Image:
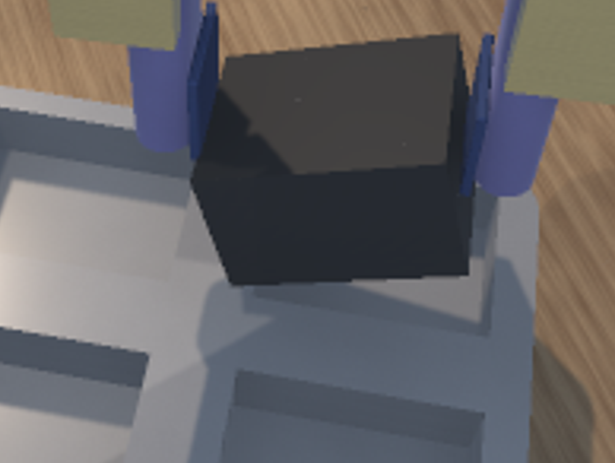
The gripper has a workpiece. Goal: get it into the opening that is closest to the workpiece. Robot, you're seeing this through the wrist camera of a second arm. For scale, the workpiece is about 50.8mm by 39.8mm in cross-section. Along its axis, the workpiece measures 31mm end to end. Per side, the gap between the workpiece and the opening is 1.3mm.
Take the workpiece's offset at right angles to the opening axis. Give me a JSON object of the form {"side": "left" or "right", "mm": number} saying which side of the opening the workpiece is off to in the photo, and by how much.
{"side": "left", "mm": 6.4}

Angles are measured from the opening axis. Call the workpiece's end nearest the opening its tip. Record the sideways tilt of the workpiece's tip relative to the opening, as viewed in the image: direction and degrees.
Right, 19°

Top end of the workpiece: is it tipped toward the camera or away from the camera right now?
away

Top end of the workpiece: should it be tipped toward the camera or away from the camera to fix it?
toward

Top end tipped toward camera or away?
away

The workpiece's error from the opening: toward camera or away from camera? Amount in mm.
Toward camera, 6.5 mm.

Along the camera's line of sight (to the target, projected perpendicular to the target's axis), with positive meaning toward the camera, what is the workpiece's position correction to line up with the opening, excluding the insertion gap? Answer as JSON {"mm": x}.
{"mm": -6.5}
